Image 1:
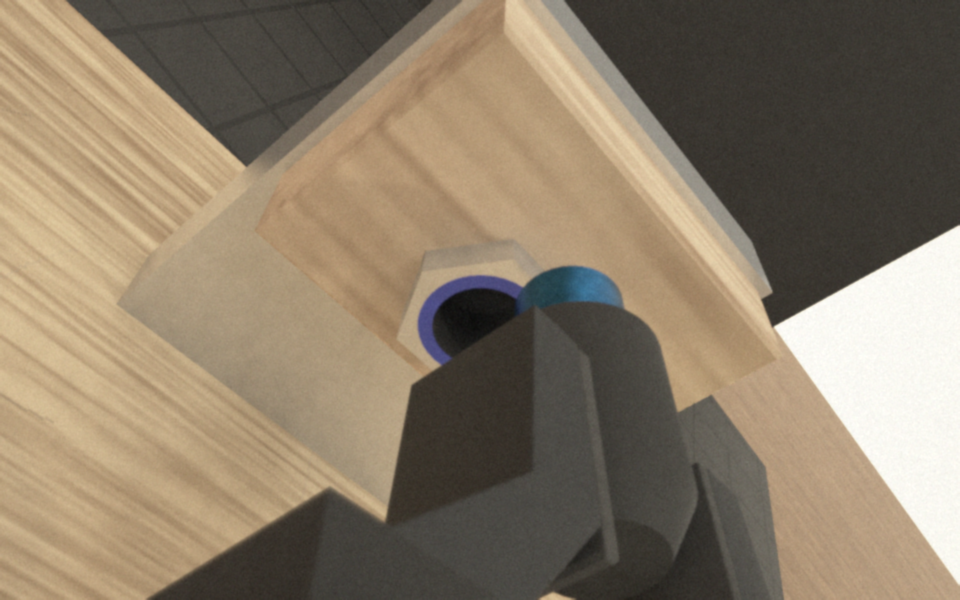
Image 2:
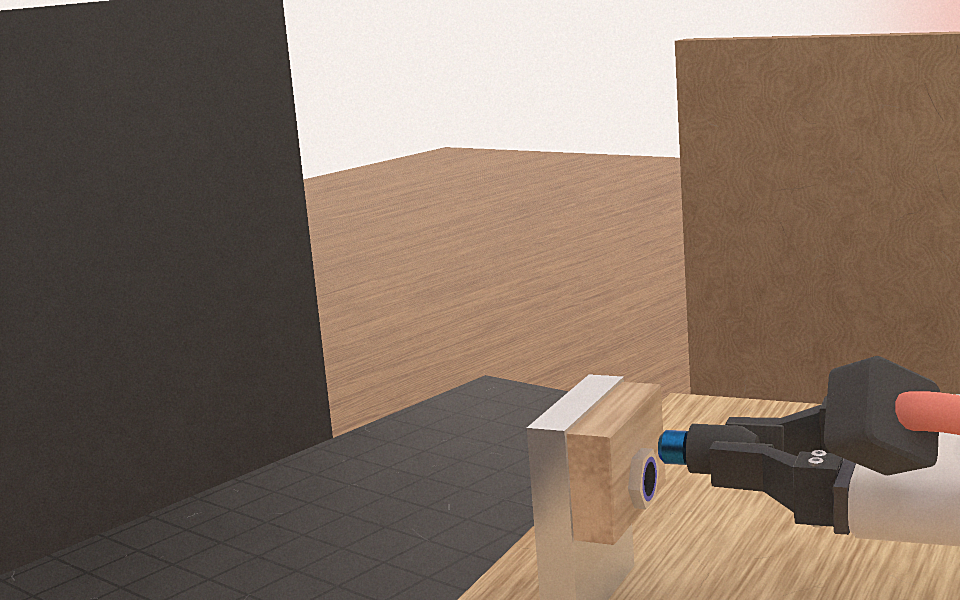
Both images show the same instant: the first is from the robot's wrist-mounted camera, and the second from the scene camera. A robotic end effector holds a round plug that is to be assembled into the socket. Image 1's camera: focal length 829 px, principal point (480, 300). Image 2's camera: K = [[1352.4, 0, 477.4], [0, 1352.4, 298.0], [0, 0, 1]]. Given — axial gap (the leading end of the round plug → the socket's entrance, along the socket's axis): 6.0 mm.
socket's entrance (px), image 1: (482, 328)
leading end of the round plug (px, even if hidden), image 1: (567, 299)
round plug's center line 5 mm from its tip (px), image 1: (570, 322)
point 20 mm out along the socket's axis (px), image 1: (476, 420)
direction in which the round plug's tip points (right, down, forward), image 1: [0.00, -0.62, 0.78]
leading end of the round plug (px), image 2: (660, 446)
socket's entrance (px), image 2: (649, 479)
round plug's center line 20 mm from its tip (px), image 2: (705, 449)
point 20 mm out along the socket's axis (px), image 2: (692, 483)
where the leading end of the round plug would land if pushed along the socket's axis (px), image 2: (647, 445)
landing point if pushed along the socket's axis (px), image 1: (565, 275)

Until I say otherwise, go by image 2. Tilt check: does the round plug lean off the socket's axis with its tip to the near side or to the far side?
near side

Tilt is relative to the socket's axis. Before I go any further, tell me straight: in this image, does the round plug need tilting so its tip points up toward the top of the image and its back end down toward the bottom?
Yes

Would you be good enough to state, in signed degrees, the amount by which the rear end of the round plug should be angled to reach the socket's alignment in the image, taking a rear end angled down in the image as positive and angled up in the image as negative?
+2°

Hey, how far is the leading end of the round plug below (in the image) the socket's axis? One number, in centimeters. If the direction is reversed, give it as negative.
-1.48

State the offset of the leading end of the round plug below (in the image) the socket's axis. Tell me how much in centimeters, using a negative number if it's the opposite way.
-1.48

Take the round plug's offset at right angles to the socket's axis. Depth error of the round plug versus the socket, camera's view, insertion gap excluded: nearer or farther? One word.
nearer

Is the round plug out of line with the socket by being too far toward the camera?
Yes

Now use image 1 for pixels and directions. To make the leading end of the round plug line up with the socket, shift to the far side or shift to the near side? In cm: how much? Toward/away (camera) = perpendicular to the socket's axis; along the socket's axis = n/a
far side, 1.00 cm

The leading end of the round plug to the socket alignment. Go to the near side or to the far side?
far side

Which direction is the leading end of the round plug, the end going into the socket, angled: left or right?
left

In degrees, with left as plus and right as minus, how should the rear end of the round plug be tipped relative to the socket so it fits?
+2°
